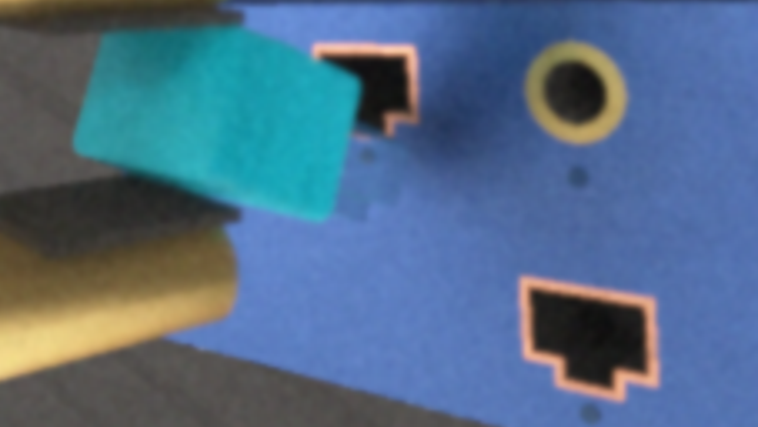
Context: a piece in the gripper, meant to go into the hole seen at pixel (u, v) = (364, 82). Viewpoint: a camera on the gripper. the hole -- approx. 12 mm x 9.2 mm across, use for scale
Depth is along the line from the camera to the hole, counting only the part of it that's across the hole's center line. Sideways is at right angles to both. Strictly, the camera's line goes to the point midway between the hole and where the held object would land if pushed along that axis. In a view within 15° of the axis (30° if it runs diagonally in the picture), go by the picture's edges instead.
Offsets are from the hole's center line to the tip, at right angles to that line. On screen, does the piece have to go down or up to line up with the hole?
Up
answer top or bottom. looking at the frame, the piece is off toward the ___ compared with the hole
bottom
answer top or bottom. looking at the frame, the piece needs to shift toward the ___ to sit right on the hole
top
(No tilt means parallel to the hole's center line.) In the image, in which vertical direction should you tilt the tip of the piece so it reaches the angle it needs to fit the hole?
Up
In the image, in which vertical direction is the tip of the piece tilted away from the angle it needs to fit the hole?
Down
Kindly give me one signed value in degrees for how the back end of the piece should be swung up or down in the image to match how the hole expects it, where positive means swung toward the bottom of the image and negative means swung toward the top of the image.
+21°
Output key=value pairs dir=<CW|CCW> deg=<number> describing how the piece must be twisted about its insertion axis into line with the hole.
dir=CCW deg=4
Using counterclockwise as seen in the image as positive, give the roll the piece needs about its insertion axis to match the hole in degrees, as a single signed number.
4
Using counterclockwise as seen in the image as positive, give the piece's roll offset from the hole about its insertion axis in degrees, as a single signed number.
-4
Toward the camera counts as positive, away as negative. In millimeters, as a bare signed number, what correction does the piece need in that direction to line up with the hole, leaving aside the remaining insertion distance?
-1.3
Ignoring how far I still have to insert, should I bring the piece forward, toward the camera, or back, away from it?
I should bring it back.
